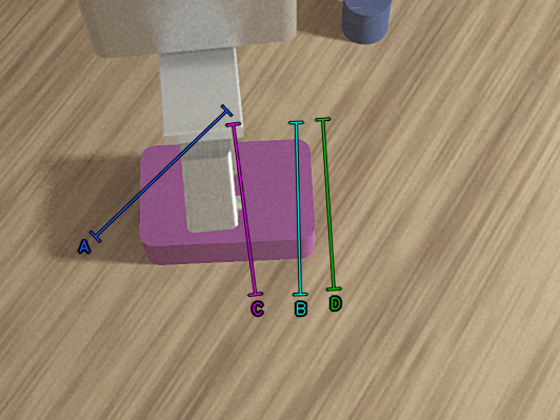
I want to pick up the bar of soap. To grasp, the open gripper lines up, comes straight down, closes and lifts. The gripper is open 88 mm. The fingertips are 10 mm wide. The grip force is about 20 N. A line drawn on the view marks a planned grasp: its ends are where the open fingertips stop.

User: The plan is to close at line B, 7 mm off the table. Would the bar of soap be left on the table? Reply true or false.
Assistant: false
